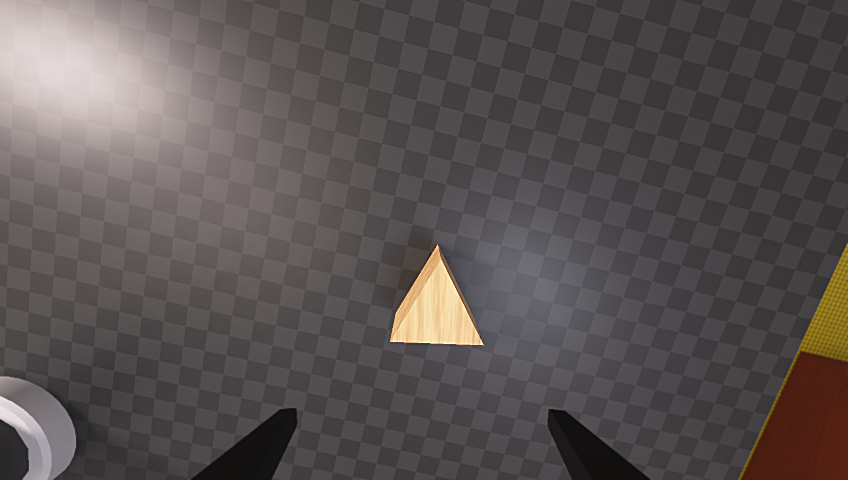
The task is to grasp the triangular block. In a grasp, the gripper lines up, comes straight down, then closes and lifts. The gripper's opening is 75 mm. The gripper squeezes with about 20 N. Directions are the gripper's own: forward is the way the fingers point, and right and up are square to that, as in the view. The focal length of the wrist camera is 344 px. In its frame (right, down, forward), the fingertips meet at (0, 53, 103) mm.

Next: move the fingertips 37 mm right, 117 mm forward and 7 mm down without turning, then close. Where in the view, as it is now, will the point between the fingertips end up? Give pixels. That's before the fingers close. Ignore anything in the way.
(480, 301)

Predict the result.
A finger hits the triangular block on the way in.

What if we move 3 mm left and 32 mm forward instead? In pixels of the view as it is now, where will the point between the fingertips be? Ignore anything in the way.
(415, 360)

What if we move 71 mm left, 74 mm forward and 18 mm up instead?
(281, 282)

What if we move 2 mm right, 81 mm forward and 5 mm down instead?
(427, 321)

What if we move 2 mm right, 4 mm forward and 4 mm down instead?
(428, 417)

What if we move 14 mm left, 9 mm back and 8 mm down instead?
(370, 464)

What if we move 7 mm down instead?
(422, 438)

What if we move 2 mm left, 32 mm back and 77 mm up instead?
(410, 133)

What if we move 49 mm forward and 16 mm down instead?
(422, 373)
